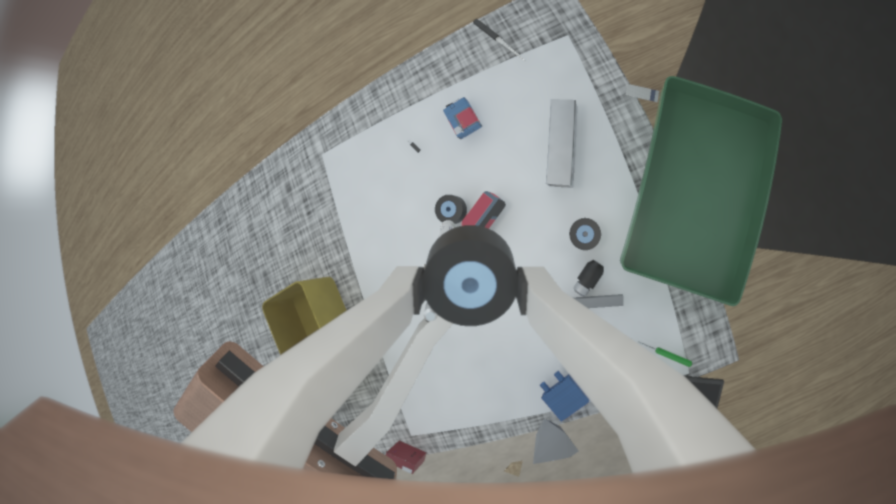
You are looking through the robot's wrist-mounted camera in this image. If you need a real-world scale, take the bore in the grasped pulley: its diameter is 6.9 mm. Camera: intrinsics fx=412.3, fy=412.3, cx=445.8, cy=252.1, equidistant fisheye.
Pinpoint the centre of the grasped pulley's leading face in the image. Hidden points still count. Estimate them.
[470, 265]
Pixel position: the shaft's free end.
[430, 316]
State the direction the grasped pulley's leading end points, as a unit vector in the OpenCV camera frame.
[0.06, -0.37, 0.93]
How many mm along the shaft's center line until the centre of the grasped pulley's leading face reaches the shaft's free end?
4.2 mm
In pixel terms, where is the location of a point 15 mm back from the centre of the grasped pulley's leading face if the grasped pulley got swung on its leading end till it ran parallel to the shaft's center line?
[470, 279]
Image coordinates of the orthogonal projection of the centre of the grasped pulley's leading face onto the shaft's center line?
[429, 320]
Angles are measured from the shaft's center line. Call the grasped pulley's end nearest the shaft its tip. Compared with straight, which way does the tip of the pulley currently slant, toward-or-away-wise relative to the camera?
Toward the camera
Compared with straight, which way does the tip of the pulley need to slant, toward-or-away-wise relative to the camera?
Away from the camera
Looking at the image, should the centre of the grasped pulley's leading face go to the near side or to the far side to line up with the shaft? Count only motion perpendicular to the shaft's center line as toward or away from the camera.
Far side
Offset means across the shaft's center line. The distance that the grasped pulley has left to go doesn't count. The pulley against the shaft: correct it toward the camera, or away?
away
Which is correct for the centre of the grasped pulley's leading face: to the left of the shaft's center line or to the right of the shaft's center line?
Right
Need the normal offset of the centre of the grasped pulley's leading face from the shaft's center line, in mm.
32.3 mm
